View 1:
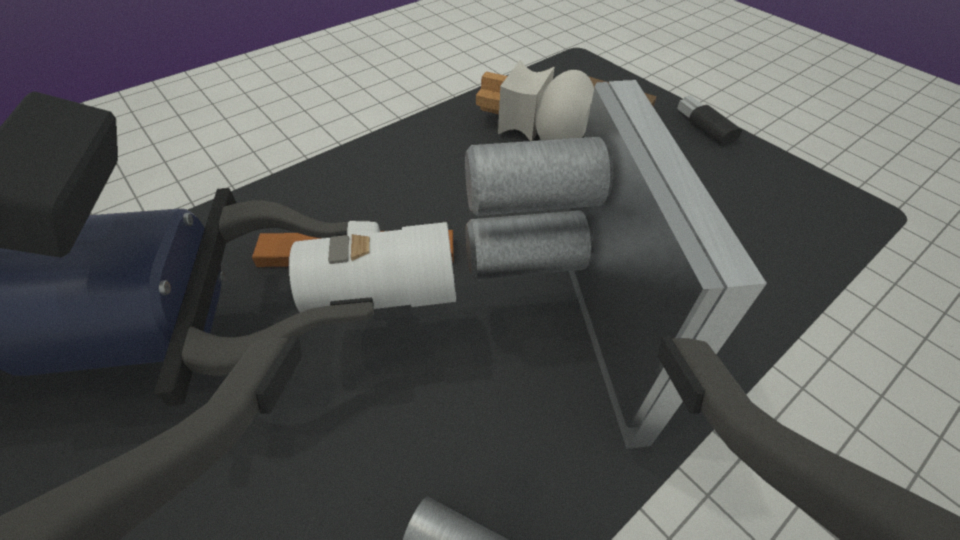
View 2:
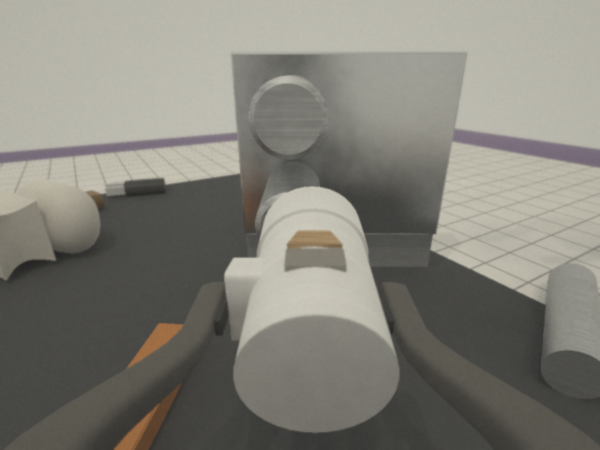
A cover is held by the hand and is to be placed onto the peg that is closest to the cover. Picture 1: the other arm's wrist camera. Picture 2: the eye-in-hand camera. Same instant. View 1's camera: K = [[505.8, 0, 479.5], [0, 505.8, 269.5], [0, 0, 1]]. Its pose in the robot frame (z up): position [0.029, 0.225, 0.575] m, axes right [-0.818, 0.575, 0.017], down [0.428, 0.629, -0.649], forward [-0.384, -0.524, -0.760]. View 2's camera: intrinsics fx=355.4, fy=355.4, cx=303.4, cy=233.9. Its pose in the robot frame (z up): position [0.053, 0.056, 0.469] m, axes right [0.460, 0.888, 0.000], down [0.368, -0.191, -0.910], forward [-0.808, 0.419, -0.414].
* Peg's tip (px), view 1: [468, 249]
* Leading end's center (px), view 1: [451, 261]
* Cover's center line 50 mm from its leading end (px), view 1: [327, 276]
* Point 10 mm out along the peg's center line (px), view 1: [444, 251]
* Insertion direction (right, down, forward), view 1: [0.99, -0.09, 0.10]
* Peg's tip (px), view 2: [290, 228]
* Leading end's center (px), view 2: [311, 232]
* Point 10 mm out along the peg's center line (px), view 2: [288, 240]
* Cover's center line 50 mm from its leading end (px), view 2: [314, 340]
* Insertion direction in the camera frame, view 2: [0.00, -0.41, 0.91]
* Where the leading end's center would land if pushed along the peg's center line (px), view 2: [311, 223]
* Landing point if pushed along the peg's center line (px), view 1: [470, 260]
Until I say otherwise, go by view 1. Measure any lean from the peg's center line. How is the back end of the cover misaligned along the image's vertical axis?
Tilted down
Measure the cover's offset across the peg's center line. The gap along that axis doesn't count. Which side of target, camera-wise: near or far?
Near.
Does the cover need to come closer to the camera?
No.
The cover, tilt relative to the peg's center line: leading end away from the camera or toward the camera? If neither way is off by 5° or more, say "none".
none
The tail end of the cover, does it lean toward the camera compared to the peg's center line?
No
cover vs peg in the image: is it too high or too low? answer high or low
low
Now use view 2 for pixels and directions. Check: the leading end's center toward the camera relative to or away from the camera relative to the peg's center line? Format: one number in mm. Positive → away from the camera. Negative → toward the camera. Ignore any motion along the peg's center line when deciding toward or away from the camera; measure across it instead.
-2
